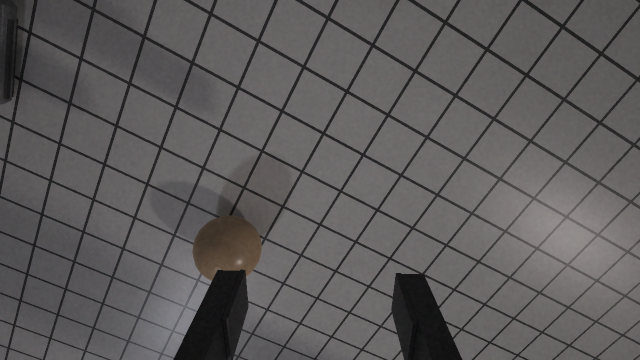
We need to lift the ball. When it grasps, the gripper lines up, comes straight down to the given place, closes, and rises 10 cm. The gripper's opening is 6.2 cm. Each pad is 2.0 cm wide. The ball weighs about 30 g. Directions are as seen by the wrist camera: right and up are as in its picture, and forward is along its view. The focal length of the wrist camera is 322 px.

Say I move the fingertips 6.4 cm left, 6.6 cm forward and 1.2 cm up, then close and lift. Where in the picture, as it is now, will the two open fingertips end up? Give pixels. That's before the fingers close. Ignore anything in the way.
(169, 234) and (267, 236)

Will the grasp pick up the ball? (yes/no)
no
